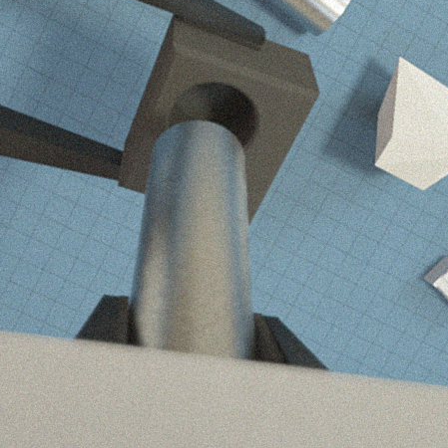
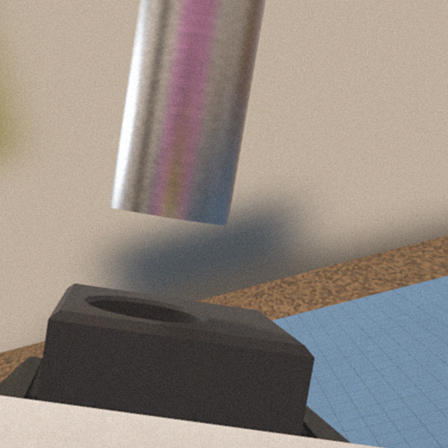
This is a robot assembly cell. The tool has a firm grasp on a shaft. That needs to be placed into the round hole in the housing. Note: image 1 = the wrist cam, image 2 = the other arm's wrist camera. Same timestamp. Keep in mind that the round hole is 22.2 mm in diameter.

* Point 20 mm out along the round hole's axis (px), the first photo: (213, 167)
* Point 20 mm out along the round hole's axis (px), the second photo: (162, 204)
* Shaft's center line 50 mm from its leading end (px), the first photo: (190, 313)
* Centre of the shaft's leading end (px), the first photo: (197, 161)
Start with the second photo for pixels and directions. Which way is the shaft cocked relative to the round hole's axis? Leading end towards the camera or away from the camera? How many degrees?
Away, 1.4 degrees
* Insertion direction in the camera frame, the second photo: [-0.15, 0.99, 0.08]
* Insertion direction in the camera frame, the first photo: [0.03, -0.57, 0.82]
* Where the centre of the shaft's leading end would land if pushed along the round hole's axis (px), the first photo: (197, 123)
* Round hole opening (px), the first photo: (212, 123)
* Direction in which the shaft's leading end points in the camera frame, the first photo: [0.05, -0.57, 0.82]
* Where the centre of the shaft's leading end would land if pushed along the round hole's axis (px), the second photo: (153, 312)
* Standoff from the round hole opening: 18.0 mm
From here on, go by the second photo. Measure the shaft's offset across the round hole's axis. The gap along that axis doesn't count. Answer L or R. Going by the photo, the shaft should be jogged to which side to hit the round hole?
L
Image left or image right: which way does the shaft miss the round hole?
Image right
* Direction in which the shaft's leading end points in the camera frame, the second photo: [-0.15, 0.98, 0.10]
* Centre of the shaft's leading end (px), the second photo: (168, 215)
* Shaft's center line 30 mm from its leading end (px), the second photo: (194, 48)
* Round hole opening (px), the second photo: (146, 308)
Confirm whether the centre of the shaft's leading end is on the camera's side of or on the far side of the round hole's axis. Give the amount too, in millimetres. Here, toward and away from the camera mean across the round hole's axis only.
Camera's side, 3.4 mm
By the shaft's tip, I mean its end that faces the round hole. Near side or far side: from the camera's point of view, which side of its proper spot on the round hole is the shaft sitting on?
Near side
